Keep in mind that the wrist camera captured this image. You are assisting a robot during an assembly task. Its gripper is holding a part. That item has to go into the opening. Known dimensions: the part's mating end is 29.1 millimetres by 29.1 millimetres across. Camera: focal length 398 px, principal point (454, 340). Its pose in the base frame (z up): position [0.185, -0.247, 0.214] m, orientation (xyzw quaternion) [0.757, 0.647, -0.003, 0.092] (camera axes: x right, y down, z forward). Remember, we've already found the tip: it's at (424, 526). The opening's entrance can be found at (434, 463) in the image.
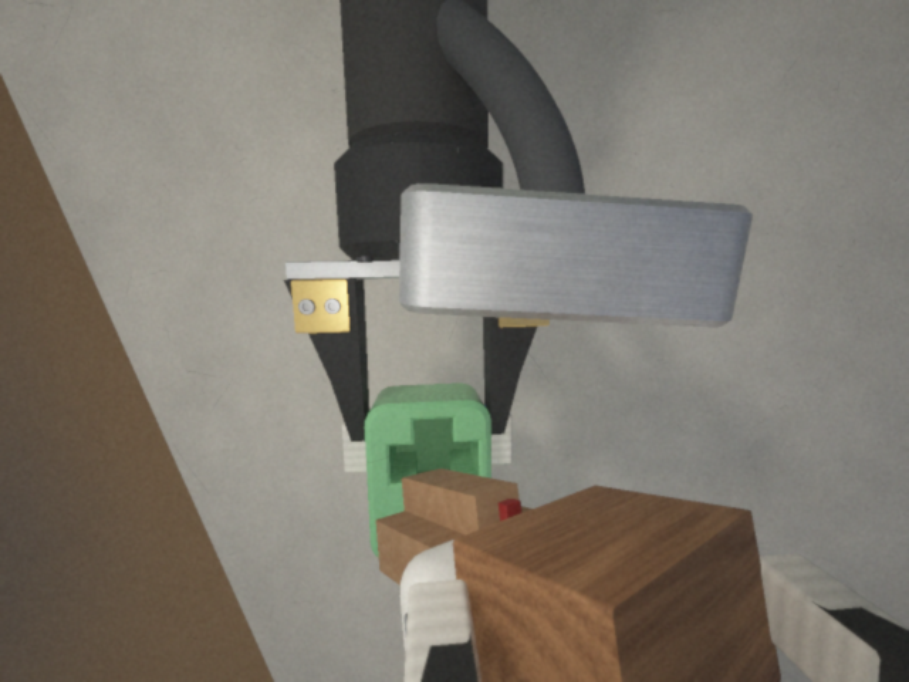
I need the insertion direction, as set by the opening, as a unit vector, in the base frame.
[0.00, -0.20, -0.98]

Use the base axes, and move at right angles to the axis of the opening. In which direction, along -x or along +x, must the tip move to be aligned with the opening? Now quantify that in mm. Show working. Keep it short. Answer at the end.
Move right ≈ 3.7 mm, along [0.14, 0.97, -0.20]
Move farther from the camera ≈ -6.3 mm, along [0.99, -0.13, 0.03]
x: 3.7 × 0.14 + -6.3 × 0.99 = -5.7 mm
Answer: 5.7 mm -x

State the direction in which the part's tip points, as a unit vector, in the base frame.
[0.15, -0.70, -0.70]

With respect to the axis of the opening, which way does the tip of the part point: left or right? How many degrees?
32 degrees left

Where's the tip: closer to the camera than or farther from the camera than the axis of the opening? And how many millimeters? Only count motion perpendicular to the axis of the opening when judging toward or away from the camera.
6.3 mm farther

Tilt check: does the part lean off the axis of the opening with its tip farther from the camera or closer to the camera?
farther

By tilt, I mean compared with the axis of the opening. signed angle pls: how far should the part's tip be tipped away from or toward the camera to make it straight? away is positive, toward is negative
-15°

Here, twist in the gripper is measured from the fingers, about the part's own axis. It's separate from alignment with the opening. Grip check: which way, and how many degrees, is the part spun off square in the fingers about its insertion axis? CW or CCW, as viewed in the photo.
CCW 4°

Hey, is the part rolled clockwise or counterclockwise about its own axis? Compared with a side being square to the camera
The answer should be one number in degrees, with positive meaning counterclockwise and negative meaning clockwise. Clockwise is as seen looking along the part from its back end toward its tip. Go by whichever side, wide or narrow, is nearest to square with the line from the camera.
33

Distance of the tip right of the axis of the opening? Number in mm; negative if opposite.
-3.7

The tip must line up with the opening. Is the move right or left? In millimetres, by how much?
3.7 mm right

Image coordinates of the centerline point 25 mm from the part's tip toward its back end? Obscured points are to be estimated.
(482, 552)

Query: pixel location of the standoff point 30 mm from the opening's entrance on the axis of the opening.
(437, 509)

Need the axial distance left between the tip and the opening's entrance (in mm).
27.1

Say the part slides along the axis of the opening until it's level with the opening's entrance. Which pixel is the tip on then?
(424, 481)

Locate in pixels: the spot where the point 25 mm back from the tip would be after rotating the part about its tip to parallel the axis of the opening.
(424, 594)

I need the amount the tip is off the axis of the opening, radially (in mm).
7.3
